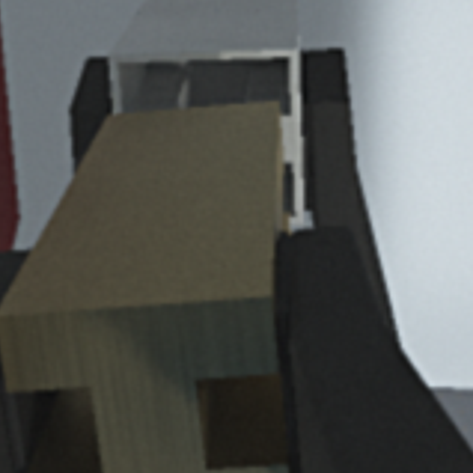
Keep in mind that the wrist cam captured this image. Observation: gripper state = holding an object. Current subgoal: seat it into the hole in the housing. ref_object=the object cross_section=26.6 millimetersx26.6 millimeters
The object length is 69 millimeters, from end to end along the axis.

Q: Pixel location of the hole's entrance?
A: [208, 141]
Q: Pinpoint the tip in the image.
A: [202, 188]
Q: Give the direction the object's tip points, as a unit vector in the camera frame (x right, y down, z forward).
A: [0.02, -0.29, 0.96]
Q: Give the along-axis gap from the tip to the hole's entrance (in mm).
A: 14.6 mm
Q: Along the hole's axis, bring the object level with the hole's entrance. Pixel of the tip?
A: [209, 158]
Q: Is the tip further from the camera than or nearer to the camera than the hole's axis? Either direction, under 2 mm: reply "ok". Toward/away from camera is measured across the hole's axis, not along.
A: further
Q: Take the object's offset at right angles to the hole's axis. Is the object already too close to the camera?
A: No
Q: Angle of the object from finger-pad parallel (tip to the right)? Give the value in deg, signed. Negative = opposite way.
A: 0.1
